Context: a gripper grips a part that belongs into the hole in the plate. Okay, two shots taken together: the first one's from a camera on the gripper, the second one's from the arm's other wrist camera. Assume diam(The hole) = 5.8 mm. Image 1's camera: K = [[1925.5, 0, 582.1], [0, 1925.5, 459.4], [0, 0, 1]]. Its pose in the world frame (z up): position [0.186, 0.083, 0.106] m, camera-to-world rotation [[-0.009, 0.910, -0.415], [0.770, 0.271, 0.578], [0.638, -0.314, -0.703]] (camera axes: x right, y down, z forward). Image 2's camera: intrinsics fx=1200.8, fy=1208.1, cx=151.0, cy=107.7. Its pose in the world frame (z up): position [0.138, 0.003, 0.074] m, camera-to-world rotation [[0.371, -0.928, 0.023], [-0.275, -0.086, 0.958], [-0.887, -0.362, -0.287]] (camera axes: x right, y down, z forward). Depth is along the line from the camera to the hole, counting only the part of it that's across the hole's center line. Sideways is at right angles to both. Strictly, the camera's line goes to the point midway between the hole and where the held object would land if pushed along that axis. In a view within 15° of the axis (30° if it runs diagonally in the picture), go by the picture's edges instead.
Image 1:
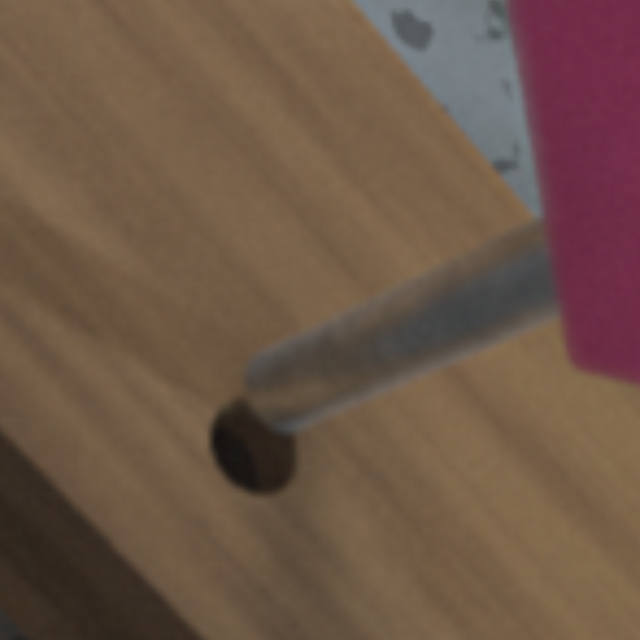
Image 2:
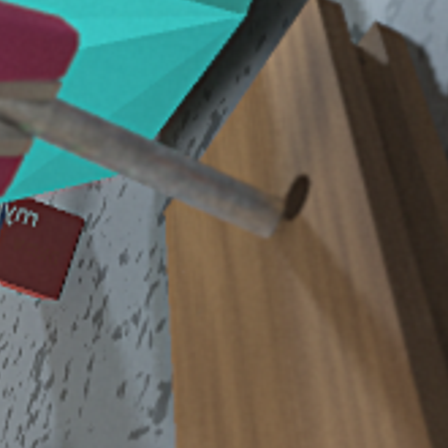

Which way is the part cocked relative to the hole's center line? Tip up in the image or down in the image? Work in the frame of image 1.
up

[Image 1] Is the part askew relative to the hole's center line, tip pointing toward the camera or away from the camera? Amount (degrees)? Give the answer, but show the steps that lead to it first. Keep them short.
If it were straight, the part would be seen about 38° from end-on
It's seen about 41° from end-on
Its rear end leans 41 - 38 = 3° away from the camera, so its tip points toward the camera
Final answer: 3° toward

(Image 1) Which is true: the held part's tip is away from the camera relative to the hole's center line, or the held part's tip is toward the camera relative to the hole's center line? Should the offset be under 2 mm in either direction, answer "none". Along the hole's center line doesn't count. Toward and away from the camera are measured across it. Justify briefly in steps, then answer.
Image 1: tip at (277, 391), hole at (254, 447)
Image 2: tip at (274, 218), hole at (296, 197)
Let g be the gap along the axis, d the offset away from image 1's camera, and s the offset downward in image 1
s ≈ -2.0 mm
In image 1 it looks 2.9 mm out along the axis: 0.6 g + 0.8 d + 0.01 s = 2.9
In image 2 it looks 1.4 mm out along the axis: 0.91 g + 0.3 d + 0.29 s = 1.4
Solving: g = 1.3 mm, d = 2.7 mm
Final answer: away

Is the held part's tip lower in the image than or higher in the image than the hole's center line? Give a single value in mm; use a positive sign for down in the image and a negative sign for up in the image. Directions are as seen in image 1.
-2.0
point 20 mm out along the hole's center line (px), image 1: (455, 322)
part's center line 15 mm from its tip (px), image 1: (444, 315)
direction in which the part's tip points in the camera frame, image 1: [-0.71, 0.25, 0.66]
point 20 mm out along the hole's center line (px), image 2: (145, 136)
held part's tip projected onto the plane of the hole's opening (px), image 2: (284, 222)
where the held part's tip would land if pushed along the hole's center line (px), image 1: (266, 399)

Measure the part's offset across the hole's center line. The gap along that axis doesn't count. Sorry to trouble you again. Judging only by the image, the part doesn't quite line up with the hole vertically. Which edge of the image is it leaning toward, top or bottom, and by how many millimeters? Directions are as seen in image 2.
Bottom, 3.3 mm
